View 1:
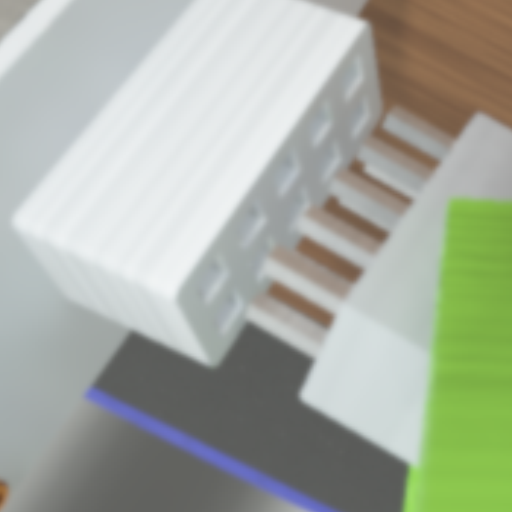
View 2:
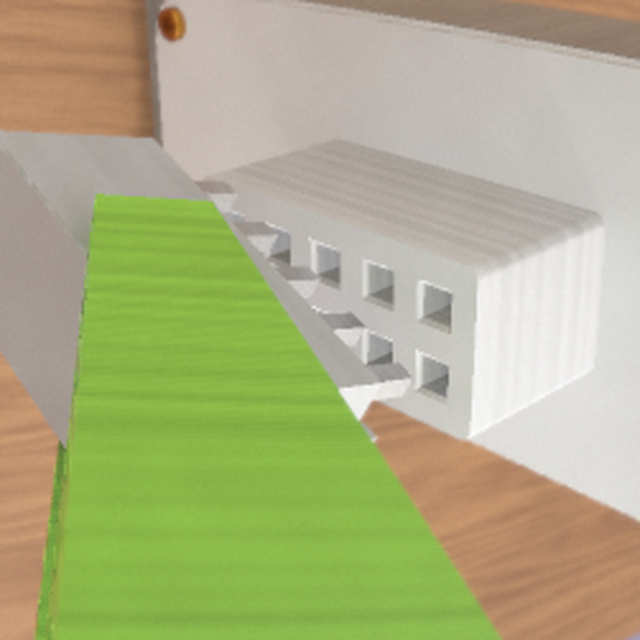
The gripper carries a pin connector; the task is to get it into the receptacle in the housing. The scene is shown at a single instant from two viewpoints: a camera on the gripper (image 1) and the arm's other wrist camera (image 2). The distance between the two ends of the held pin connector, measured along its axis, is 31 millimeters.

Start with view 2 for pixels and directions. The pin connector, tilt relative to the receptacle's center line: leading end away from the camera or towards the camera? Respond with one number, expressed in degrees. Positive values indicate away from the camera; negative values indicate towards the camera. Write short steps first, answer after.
If it were straight, the pin connector would be seen about 53° from end-on
It's seen about 45° from end-on
Its rear end leans 53 - 45 = 8° towards the camera, so its leading end points away from the camera
Answer: 8
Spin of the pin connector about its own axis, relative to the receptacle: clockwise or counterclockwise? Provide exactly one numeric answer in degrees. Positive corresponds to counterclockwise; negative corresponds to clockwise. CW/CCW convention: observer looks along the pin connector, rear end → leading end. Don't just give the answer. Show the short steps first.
Across its leading end, its midline runs from [273, 348] to [313, 272]
Matched to the receptacle, that would run from [285, 356] to [301, 264]
So it's rolled about 22° clockwise
Answer: -22
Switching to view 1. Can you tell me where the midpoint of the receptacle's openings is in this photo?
[292, 191]
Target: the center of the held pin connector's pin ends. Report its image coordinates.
[325, 202]
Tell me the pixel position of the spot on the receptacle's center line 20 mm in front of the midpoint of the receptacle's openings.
[439, 251]
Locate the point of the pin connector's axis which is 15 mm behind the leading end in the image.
[433, 264]
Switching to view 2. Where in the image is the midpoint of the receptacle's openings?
[325, 298]
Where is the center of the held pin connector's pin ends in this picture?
[293, 311]
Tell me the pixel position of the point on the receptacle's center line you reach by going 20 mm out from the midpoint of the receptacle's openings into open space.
[181, 353]
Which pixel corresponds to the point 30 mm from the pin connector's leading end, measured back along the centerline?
[62, 324]
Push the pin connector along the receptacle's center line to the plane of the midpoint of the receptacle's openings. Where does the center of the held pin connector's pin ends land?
[324, 299]
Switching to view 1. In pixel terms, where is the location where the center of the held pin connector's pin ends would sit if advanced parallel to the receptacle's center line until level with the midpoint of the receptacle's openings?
[293, 189]
